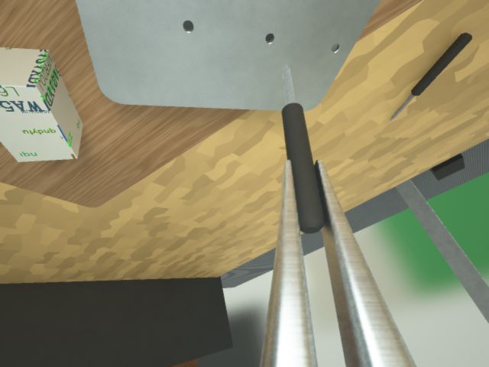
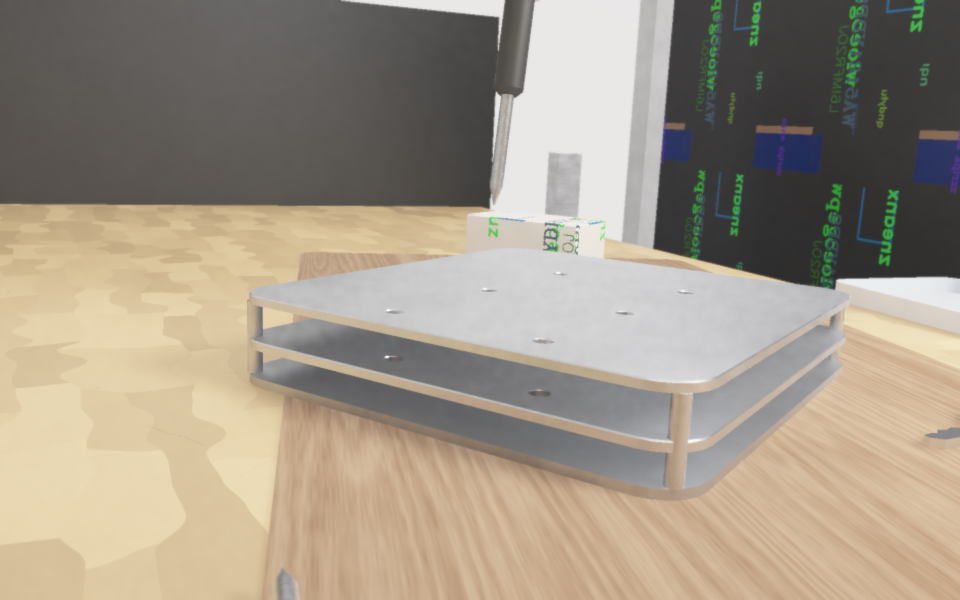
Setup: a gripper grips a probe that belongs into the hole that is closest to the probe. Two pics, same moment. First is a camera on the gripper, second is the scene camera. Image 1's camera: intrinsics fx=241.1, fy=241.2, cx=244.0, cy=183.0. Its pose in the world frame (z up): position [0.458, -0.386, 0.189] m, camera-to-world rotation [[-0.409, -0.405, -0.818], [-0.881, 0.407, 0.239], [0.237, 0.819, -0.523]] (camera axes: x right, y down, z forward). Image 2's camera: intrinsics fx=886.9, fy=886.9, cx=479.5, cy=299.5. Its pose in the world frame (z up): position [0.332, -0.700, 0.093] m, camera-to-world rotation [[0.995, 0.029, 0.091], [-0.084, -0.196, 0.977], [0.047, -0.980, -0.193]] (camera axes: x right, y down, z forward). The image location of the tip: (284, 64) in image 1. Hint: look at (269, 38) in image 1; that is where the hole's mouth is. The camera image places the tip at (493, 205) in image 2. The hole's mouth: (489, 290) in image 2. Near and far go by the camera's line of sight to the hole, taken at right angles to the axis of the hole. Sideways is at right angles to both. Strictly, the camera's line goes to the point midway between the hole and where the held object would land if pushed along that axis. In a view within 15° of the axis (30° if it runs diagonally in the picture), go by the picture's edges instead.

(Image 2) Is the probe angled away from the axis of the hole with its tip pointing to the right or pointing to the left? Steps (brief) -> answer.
Tip at (493, 205)
50 mm back along its center line: (512, 60)
If it were straight, that would be at (501, 52)
The difference has a component of 11.4 px to the right
At about 2.99 px/mm, that's 11.4 / 2.99 = 3.8 mm
Its rear end leans asin(3.8 / 50) = 4° that way, so its tip points to the left
=> left
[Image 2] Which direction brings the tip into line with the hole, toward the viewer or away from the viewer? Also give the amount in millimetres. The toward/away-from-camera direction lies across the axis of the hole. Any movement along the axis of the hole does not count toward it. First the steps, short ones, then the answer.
Image 2: tip at (493, 205), hole at (489, 290)
Image 1: tip at (284, 64), hole at (269, 38)
Let g be the gap along the axis, d the offset away from image 2's camera, and s the offset to the right in image 2
s ≈ 0.1 mm
In image 2 it looks 28.8 mm out along the axis: 0.98 g + 0.18 d = 28.8
In image 1 it looks 0.1 mm across the axis (right is positive): -0.97 d + 0.26 s = 0.1
Solving: g = 29.4 mm, d = -0.1 mm
=> away, 0.1 mm
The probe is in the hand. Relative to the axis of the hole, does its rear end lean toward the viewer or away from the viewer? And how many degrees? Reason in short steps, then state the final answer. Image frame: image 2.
If it were straight, the probe would be seen about 85° from end-on
It's seen about 98° from end-on
Its rear end leans 98 - 85 = 13° away from the viewer, so its tip points toward the viewer
=> away, 13°
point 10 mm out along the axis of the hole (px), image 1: (274, 46)
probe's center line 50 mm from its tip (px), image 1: (294, 126)
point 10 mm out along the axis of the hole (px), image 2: (490, 261)
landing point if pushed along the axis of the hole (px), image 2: (489, 290)
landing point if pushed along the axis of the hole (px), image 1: (269, 38)
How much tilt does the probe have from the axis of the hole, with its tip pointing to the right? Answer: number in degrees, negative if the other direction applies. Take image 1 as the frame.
11
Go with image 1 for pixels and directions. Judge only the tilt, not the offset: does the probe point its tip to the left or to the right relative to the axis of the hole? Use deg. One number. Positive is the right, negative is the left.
11
